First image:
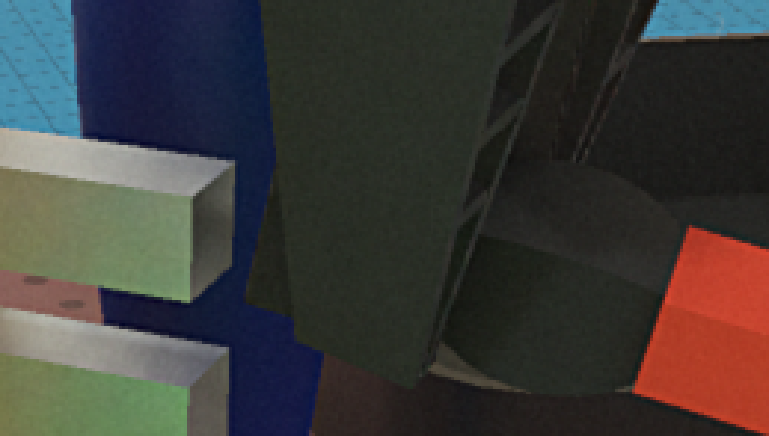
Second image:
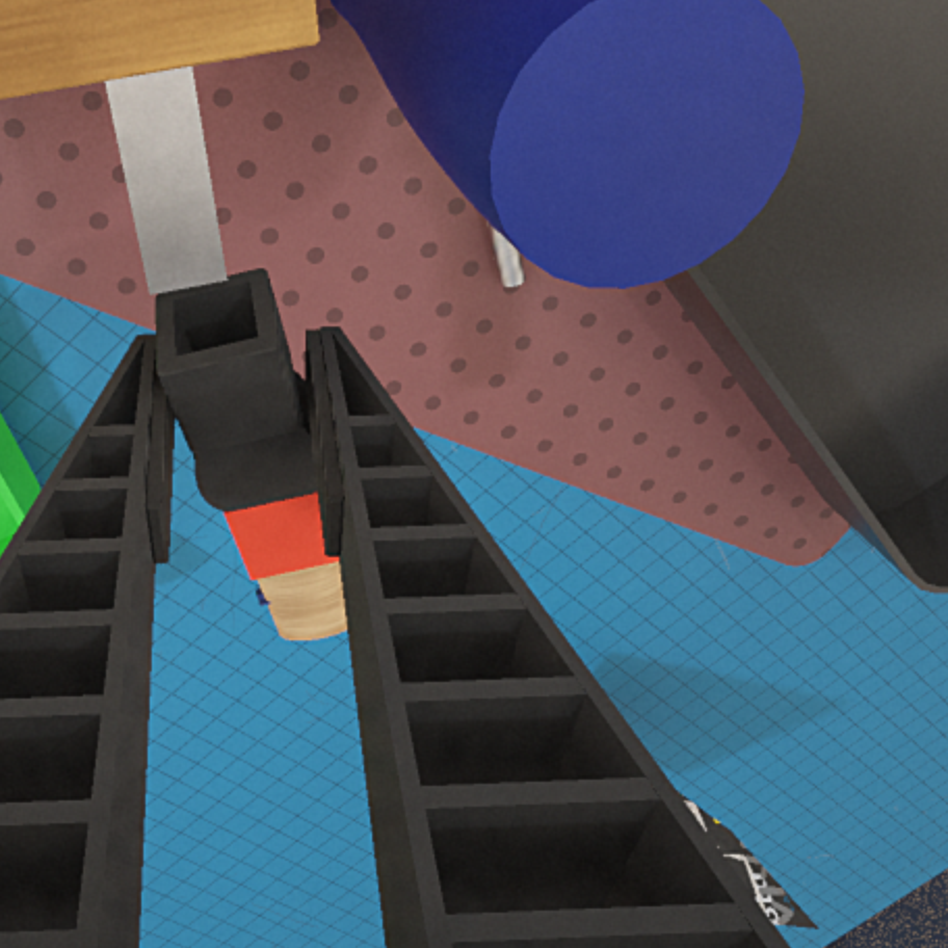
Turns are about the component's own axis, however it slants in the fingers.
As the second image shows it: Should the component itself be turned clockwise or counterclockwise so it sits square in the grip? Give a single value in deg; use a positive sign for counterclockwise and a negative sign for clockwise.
-4
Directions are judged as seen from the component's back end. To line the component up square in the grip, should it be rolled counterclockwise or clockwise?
counterclockwise
